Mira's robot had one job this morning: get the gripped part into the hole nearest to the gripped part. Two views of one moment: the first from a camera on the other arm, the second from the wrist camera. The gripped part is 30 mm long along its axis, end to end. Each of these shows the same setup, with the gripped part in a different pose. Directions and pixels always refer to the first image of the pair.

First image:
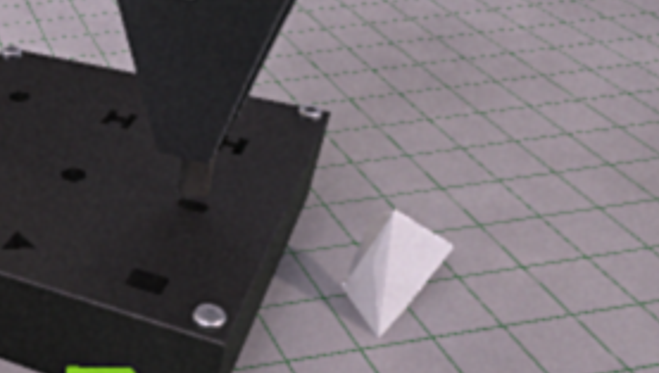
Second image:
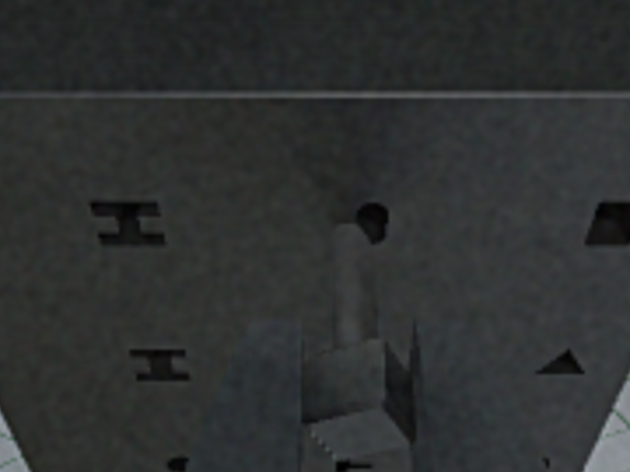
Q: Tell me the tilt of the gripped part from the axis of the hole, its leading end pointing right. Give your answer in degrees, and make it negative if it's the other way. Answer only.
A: 0

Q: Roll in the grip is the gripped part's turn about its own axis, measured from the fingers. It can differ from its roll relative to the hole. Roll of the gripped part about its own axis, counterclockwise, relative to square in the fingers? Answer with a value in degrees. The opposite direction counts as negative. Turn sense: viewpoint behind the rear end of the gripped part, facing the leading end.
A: 25

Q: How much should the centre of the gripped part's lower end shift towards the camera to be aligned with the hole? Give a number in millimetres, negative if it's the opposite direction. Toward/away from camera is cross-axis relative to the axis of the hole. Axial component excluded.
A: 3
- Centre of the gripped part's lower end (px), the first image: (193, 191)
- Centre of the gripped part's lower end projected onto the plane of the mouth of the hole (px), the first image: (192, 199)

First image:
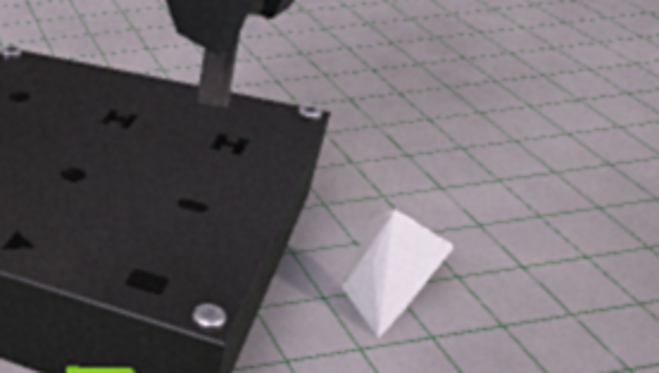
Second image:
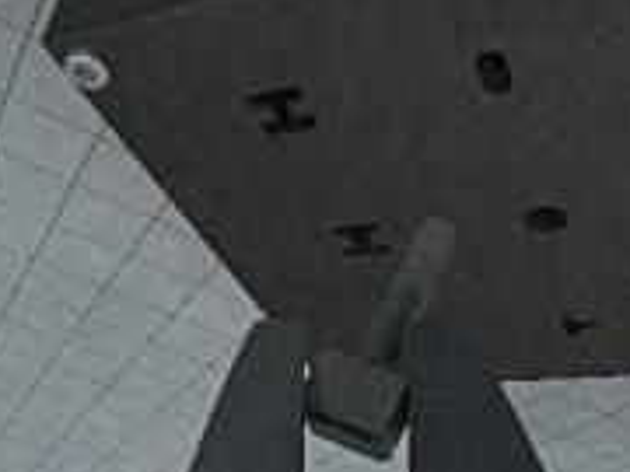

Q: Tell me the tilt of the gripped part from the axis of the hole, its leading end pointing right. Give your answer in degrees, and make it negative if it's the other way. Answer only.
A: 0

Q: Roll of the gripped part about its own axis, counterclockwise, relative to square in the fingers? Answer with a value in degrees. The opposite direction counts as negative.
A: 11

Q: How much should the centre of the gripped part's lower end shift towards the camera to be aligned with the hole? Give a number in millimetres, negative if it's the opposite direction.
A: 5
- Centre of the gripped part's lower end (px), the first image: (212, 103)
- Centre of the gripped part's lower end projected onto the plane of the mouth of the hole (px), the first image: (197, 195)

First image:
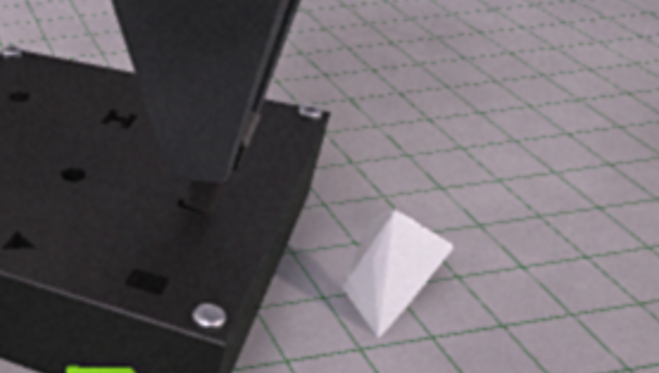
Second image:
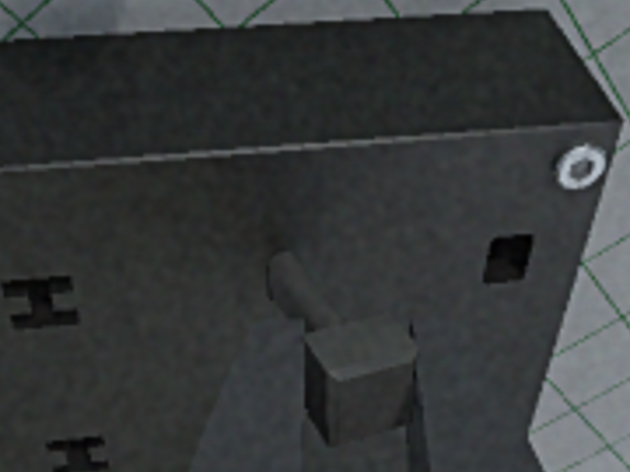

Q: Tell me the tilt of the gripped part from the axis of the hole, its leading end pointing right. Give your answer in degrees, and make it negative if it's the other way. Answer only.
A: -8

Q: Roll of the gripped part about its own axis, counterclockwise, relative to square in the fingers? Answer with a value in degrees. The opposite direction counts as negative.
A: 2

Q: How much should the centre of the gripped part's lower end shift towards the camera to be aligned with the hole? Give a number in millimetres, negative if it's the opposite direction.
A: 0
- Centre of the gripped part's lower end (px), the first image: (199, 203)
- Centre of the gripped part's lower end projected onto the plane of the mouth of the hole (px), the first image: (198, 207)

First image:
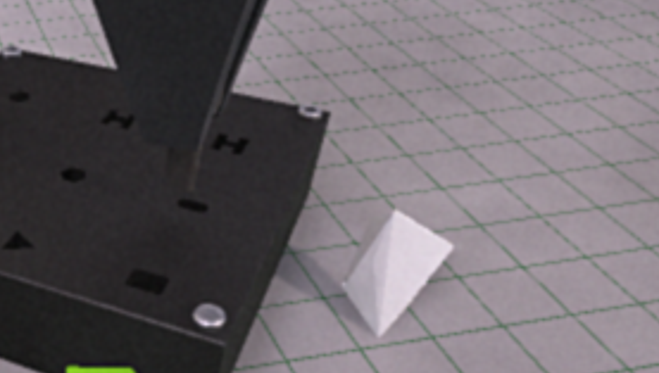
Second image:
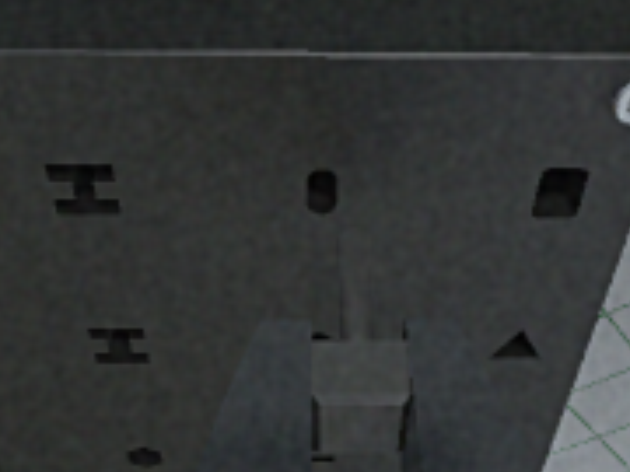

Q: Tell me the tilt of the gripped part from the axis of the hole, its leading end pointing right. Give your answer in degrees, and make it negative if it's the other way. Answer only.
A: -1

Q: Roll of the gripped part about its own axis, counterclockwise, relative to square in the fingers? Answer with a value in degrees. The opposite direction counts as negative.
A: 0

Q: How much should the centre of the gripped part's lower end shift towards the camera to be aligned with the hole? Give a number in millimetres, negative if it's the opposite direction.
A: -3
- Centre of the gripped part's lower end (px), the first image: (178, 185)
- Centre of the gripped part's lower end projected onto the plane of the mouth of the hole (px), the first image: (175, 211)
